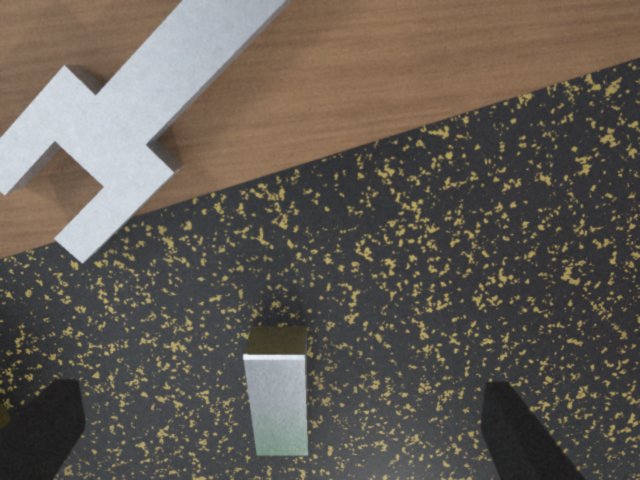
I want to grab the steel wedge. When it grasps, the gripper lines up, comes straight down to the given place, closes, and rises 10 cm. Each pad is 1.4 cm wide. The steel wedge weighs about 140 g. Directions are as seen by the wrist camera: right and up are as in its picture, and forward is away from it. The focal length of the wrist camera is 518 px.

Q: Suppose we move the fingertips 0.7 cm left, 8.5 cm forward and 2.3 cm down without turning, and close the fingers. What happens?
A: It's held firmly, and lifts cleanly.
